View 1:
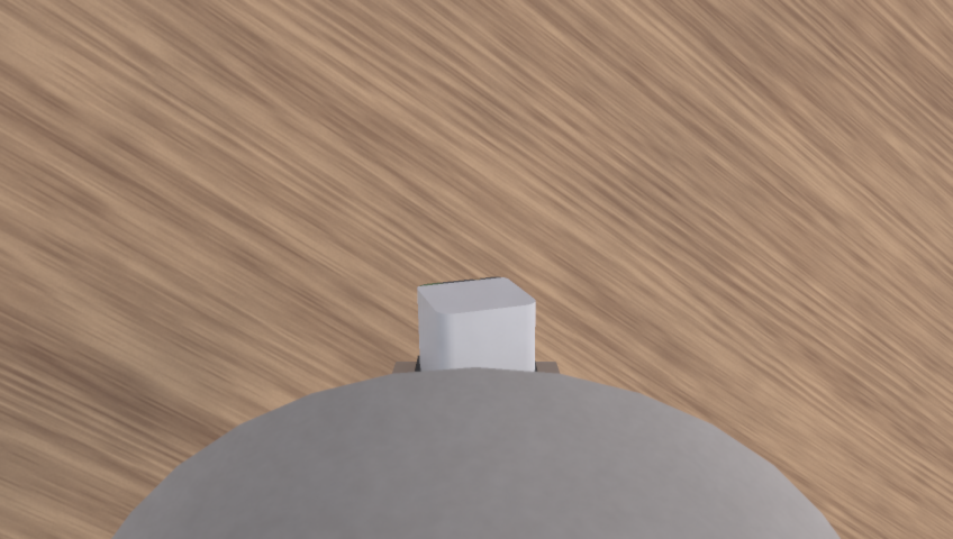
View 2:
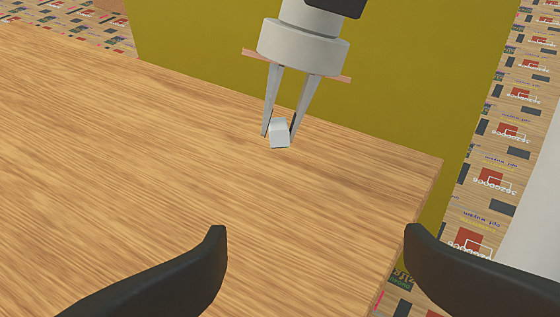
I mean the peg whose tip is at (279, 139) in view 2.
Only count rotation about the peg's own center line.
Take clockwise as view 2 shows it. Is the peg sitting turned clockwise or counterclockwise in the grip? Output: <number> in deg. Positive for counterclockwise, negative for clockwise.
+18.1
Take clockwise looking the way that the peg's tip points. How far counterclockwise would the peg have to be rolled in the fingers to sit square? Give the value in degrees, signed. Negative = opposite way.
+18.1
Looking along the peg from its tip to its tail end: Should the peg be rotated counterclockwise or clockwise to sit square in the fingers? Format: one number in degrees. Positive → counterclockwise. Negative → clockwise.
-18.1
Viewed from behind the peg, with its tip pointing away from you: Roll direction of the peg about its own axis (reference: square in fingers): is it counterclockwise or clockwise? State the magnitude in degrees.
clockwise, 18.1 degrees
